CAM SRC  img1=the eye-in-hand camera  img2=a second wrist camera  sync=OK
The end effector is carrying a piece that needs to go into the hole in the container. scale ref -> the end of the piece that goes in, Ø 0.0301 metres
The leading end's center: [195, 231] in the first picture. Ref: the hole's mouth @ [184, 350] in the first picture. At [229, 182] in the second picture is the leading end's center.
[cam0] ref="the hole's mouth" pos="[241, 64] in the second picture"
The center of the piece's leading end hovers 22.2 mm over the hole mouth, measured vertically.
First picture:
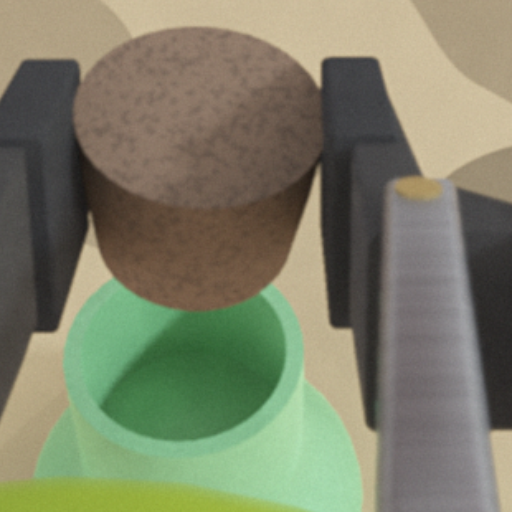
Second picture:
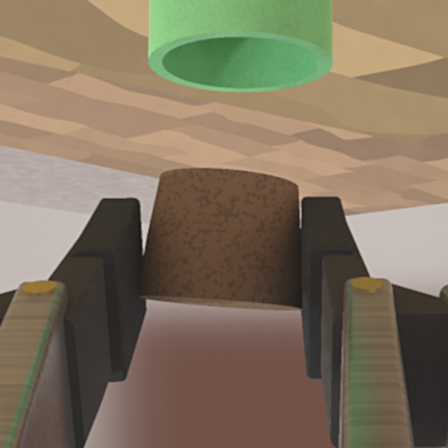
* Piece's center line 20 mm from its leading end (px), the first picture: [200, 132]
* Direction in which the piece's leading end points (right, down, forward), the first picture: [-0.10, 0.68, 0.72]
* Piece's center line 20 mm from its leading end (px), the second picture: [221, 284]
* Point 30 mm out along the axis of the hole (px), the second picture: [241, 217]
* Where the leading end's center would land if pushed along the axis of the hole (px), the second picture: [229, 72]
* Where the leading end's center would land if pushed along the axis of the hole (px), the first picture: [201, 323]
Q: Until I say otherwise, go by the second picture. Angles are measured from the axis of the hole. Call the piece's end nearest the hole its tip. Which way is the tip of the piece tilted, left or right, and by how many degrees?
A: Right, 5 degrees
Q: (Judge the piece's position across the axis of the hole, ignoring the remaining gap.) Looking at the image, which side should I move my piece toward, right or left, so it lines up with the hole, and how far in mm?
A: Right, 2.3 mm
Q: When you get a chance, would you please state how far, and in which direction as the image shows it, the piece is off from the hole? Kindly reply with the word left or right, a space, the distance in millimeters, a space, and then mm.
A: left 2.3 mm
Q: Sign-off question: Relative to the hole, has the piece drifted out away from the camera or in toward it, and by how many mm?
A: Out away from the camera, 4.8 mm
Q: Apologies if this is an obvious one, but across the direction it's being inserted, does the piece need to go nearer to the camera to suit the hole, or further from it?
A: nearer
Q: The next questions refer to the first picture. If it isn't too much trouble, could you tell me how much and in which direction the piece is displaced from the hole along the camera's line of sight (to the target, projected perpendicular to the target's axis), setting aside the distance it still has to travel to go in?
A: 4.5 mm away from the camera
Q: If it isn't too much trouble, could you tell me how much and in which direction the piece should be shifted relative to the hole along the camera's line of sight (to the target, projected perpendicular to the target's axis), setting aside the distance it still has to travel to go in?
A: 4.5 mm toward the camera
